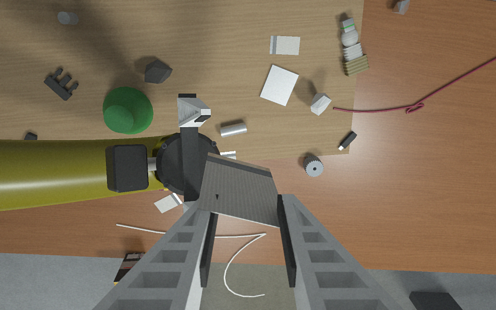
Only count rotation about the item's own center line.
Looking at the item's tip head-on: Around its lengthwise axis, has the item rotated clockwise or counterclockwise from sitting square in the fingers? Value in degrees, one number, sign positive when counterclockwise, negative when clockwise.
17.3
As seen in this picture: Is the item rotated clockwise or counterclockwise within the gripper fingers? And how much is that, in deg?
17.3° clockwise
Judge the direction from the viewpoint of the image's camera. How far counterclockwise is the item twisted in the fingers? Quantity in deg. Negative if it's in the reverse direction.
-17.3
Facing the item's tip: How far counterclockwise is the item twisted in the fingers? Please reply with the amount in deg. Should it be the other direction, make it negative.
17.3
